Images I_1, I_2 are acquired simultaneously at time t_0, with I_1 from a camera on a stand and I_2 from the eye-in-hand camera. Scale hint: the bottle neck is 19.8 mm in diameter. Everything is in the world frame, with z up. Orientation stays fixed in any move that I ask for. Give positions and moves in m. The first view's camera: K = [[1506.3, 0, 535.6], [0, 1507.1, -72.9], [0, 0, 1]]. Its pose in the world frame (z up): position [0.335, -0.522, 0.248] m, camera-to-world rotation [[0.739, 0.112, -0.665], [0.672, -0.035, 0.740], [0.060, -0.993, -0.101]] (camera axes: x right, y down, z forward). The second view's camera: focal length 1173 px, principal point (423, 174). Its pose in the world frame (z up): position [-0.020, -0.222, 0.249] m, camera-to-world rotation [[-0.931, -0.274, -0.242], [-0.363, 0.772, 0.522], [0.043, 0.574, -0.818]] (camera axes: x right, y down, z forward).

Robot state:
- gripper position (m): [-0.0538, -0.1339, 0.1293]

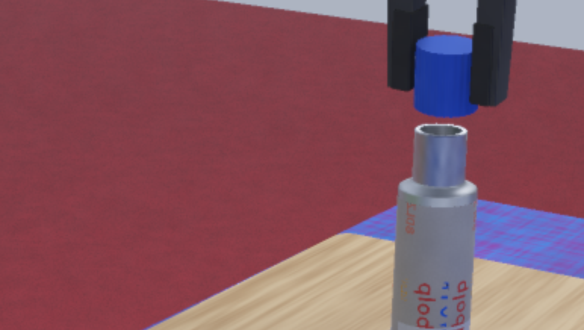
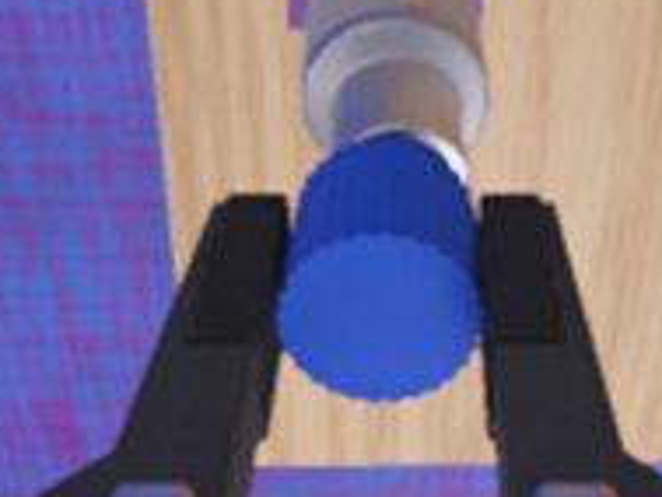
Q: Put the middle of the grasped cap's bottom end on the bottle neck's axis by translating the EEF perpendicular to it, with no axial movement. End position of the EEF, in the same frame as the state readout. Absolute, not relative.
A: [-0.0564, -0.1331, 0.1293]
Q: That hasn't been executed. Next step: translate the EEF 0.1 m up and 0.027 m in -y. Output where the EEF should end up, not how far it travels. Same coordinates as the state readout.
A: [-0.0538, -0.1609, 0.2293]
